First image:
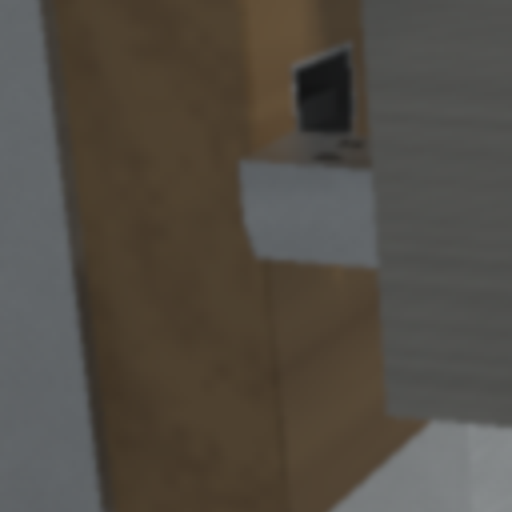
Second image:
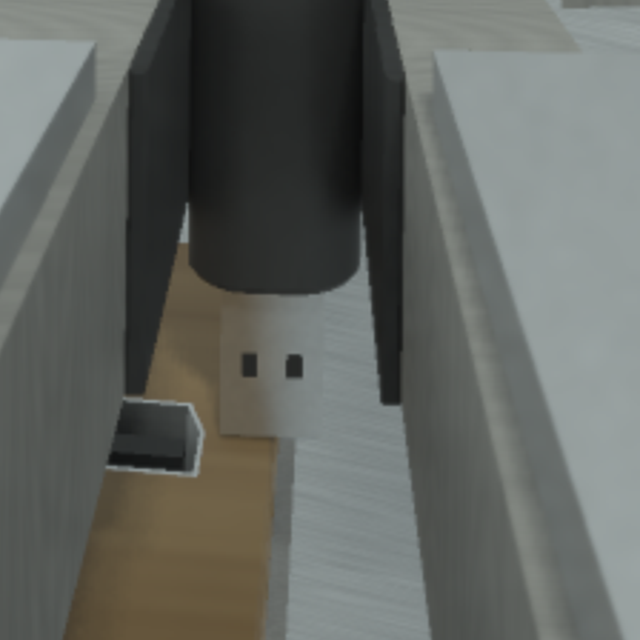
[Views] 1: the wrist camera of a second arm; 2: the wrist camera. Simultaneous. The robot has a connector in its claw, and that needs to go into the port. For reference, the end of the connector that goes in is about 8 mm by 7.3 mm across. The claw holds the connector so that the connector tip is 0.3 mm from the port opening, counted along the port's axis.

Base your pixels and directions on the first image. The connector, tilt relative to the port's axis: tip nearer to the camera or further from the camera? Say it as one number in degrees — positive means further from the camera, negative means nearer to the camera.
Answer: -2
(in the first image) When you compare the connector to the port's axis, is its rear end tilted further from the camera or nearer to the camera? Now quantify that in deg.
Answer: Further, 2°
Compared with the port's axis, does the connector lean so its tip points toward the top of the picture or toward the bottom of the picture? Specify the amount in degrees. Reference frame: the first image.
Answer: 0°
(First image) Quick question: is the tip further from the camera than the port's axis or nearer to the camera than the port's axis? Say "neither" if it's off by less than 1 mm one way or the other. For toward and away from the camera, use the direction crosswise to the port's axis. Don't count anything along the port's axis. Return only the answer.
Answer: Nearer
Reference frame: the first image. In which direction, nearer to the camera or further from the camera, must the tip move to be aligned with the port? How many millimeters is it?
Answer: Further, 8 mm
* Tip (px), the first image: (267, 195)
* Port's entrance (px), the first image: (325, 110)
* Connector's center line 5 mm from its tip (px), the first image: (334, 200)
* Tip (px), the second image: (272, 410)
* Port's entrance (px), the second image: (143, 434)
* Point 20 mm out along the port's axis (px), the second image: (155, 179)
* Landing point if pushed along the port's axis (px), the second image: (272, 414)
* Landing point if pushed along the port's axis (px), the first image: (263, 195)
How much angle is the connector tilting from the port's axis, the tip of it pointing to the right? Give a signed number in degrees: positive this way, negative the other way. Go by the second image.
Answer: 2
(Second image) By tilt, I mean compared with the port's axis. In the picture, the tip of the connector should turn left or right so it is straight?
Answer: left
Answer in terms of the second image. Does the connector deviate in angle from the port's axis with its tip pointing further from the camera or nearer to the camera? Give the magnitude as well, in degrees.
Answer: Nearer, 1°
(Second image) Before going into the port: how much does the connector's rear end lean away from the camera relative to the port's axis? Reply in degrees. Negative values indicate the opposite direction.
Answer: 1
